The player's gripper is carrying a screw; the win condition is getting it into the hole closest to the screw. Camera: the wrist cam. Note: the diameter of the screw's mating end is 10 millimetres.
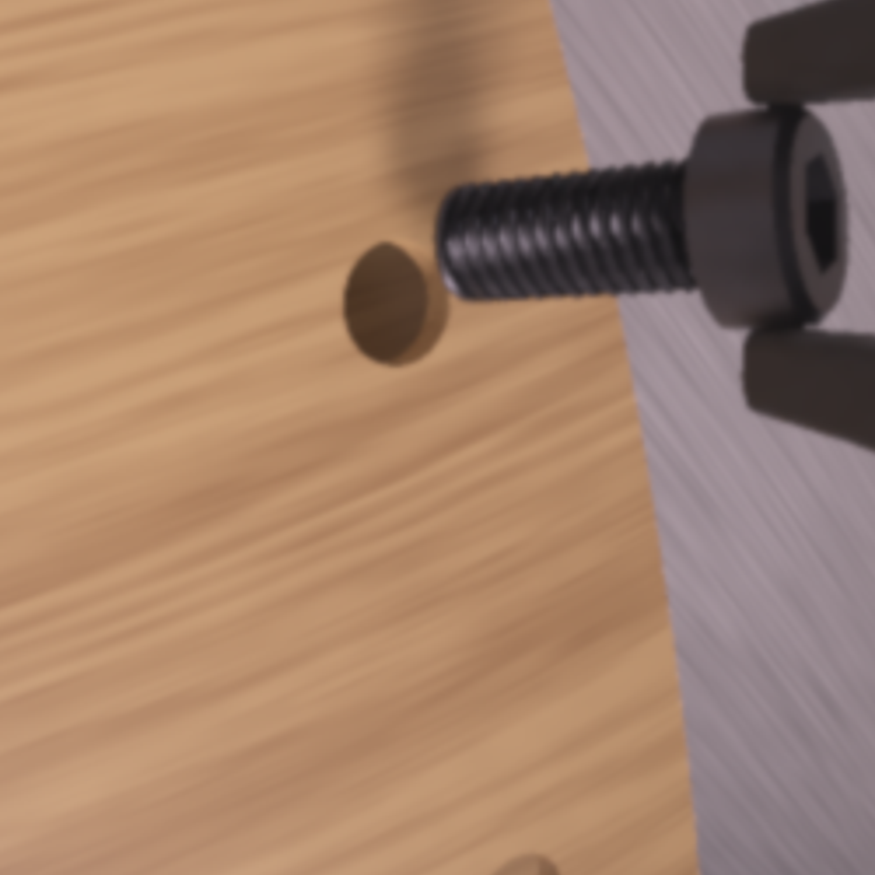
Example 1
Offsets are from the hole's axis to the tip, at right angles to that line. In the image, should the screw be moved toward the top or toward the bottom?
Bottom
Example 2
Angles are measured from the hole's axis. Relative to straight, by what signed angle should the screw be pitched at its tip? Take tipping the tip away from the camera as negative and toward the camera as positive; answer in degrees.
-21.5°
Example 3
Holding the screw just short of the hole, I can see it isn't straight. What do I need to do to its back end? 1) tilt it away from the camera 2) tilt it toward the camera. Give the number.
2
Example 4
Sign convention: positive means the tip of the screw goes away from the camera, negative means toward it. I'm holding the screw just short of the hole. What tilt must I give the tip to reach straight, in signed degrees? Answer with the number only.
21.5
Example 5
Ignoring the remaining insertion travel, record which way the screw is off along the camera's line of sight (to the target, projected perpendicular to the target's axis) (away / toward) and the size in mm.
Away, 4 mm
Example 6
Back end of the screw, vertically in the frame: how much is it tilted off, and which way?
3.7°, up
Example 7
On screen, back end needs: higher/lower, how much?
Lower, 3.7°
